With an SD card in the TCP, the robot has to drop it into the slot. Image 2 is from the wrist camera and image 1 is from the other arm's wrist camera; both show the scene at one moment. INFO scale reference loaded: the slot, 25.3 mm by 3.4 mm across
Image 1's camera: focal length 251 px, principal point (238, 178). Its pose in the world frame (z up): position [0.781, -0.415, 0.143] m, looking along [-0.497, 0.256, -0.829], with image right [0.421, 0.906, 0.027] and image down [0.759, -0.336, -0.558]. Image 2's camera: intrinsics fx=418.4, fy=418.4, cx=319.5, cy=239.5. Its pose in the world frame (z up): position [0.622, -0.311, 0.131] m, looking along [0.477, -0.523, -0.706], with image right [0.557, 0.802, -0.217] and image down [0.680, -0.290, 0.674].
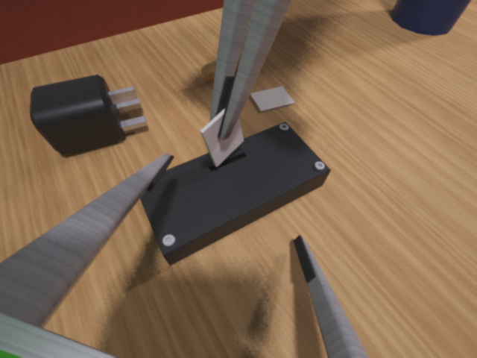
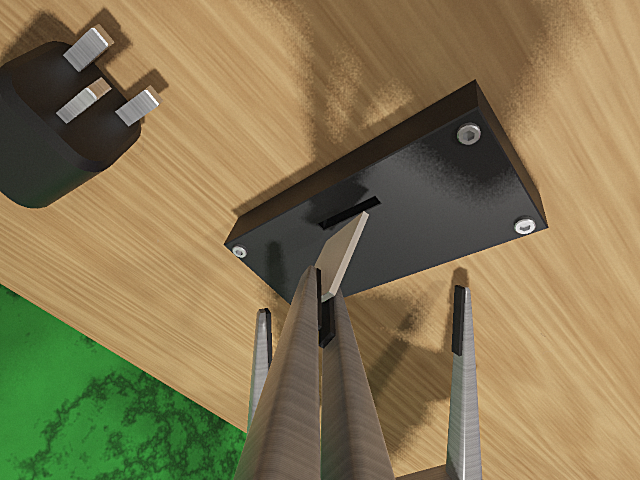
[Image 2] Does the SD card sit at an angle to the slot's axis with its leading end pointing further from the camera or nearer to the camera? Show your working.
If it were straight, the SD card would be seen about 43° from end-on
It's seen about 51° from end-on
Its tail end leans 51 - 43 = 8° further from the camera, so its leading end points nearer to the camera
Final answer: Nearer
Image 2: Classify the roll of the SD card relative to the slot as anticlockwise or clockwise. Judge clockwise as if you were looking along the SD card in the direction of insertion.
Anticlockwise
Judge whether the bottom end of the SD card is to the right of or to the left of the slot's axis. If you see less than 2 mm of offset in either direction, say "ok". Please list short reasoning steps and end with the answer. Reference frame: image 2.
Leading end at (346, 228), slot at (347, 214)
Gap along the axis ≈ 7.8 mm
Pushed straight in, it lands at (350, 213)
Its miss has a component of 2.1 px to the right
Scale that way ≈ 2.85 px/mm
Offset = 2.1 / 2.85 = 0.7 mm
Final answer: ok
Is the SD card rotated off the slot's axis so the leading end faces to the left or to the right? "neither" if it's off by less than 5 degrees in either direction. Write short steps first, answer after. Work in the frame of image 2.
Leading end at (346, 228)
20 mm back along its center line: (325, 274)
If it were straight, that would be at (335, 271)
The difference has a component of 8.4 px to the left
At about 3.26 px/mm, that's 8.4 / 3.26 = 2.6 mm
Its tail end leans asin(2.6 / 20) = 7° that way, so its leading end points to the right
Final answer: Right
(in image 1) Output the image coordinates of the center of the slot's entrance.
(228, 161)
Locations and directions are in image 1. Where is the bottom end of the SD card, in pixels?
(229, 152)
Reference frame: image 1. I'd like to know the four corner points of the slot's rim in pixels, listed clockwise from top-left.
(208, 167), (243, 152), (246, 155), (211, 170)
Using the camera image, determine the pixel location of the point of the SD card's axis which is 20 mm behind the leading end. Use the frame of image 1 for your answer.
(223, 131)
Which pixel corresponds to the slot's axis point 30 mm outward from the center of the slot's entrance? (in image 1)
(227, 126)
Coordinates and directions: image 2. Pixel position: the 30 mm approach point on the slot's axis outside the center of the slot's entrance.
(331, 277)
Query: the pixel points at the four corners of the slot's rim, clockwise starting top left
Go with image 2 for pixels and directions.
(317, 224), (374, 196), (380, 203), (323, 230)
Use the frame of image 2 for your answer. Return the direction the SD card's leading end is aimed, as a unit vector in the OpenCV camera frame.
[0.36, -0.72, 0.59]
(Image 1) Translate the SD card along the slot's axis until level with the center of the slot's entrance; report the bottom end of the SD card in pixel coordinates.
(229, 160)
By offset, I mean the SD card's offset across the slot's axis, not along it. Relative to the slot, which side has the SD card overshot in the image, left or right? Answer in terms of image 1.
Right
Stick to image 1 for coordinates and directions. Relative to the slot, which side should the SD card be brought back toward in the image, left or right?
Left
